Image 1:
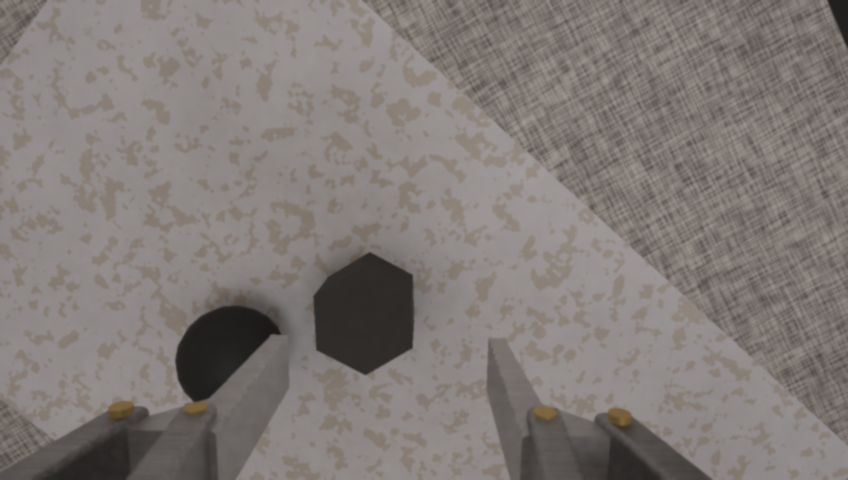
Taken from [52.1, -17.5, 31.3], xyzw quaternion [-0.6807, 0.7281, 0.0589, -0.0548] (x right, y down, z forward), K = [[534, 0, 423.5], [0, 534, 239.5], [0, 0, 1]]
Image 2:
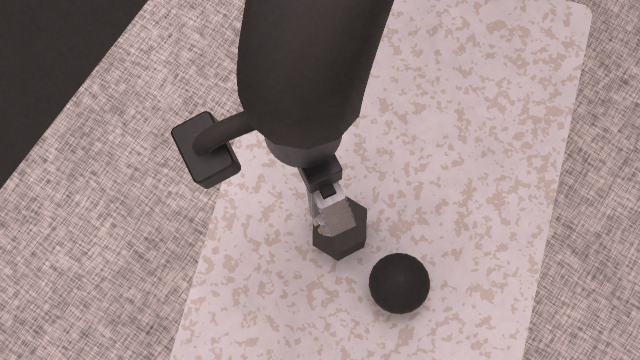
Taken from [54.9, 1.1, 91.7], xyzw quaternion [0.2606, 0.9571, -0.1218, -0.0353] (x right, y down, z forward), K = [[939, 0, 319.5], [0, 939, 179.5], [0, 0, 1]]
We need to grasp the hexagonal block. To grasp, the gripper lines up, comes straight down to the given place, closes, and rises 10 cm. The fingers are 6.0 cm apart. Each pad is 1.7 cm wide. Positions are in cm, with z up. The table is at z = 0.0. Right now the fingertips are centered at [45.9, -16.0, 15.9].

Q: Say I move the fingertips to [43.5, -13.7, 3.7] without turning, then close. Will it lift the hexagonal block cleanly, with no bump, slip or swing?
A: Yes

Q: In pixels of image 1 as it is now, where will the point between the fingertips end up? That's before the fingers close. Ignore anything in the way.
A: [363, 319]

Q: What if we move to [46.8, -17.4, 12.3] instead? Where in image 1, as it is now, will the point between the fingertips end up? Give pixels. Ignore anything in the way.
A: [430, 298]

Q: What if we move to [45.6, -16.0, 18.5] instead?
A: [382, 415]
